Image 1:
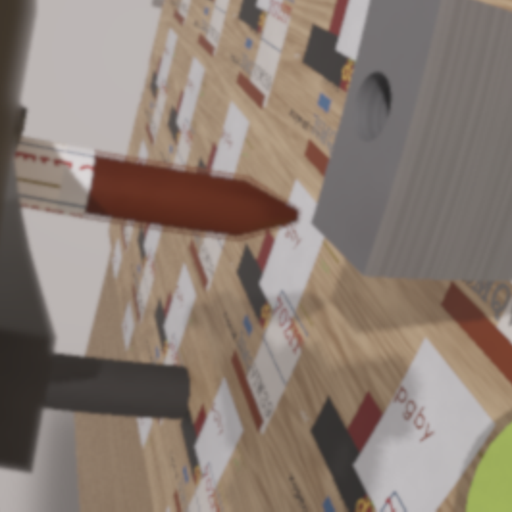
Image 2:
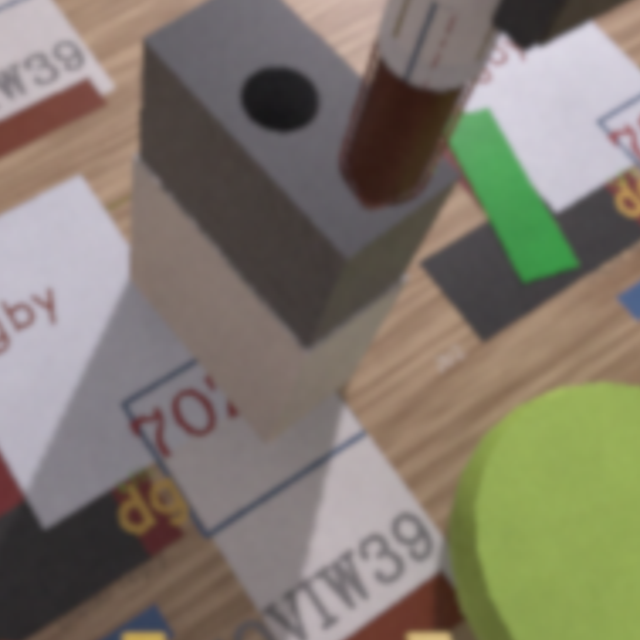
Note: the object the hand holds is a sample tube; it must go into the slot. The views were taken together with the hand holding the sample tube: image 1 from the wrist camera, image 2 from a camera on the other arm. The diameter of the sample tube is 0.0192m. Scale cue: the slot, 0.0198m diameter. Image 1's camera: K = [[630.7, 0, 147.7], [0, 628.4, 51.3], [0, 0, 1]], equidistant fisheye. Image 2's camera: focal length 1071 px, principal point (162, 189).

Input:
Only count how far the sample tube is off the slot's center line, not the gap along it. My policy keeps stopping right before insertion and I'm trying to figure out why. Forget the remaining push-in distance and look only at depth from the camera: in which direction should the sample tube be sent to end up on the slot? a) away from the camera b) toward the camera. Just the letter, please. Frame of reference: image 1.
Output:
b
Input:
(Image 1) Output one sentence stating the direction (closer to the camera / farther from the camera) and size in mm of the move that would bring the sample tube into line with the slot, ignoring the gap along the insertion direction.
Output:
Move it 15.2 mm closer to the camera.
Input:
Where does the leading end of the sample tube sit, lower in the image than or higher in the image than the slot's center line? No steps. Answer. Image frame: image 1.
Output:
Lower
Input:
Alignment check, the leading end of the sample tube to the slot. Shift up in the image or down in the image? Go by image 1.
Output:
Up
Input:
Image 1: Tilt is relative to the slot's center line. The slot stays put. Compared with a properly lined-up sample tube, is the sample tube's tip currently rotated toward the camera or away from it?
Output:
The tip is rotated 3.1° toward the camera.
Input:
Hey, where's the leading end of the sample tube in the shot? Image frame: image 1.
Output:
(298, 215)
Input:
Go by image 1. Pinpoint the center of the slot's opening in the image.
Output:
(371, 106)
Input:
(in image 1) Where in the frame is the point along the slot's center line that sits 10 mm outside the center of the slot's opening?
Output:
(340, 100)
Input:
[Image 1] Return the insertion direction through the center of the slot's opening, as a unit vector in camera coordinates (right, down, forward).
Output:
[0.97, 0.20, 0.17]
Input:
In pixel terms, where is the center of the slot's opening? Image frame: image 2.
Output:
(280, 98)
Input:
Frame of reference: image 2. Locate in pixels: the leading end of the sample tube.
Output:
(369, 201)
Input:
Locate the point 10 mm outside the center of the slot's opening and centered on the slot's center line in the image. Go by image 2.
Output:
(285, 74)
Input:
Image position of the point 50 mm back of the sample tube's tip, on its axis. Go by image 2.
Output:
(419, 77)
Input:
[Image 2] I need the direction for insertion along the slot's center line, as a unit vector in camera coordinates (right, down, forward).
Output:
[-0.04, 0.49, 0.87]
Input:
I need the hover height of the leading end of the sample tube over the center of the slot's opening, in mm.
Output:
9.5 mm
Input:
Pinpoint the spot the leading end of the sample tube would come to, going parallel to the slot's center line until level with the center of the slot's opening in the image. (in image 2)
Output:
(361, 221)
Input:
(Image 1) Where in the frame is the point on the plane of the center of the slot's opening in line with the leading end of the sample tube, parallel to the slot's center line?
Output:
(326, 219)
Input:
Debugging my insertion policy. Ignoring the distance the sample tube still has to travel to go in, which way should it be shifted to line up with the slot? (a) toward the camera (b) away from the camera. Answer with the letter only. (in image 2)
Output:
b
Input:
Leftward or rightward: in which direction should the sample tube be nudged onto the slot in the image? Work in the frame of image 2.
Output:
Leftward
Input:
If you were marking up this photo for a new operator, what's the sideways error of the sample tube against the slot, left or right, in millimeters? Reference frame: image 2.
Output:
Right, 26.8 mm
